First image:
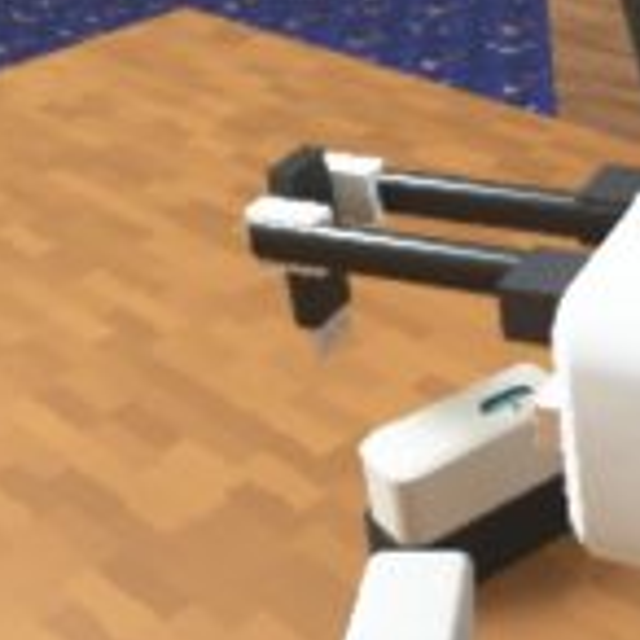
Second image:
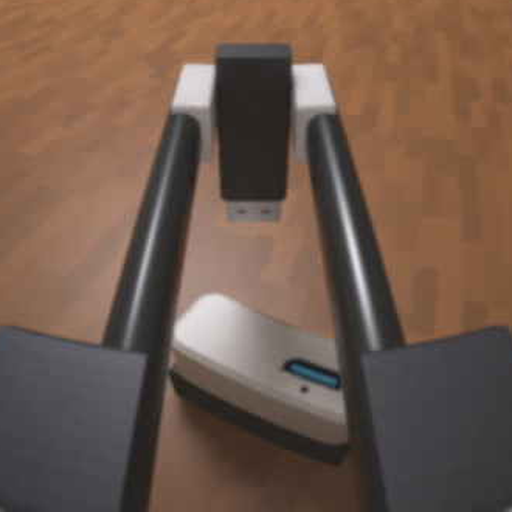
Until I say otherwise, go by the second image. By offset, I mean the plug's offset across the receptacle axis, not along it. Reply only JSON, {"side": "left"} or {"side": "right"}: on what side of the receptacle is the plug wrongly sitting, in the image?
{"side": "left"}
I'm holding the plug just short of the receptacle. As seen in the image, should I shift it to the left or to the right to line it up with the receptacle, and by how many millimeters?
To the right, 17.7 mm
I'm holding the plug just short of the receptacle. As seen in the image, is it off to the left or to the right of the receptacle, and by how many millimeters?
To the left, 17.7 mm
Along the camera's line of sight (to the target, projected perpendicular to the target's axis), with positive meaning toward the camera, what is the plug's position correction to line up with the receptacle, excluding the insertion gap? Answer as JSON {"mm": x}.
{"mm": 37.9}
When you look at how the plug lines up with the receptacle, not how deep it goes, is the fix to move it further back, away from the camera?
No
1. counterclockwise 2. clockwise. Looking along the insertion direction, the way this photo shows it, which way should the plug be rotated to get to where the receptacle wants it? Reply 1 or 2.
2
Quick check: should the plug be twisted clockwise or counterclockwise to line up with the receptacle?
clockwise
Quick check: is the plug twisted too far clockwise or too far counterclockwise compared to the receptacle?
counterclockwise
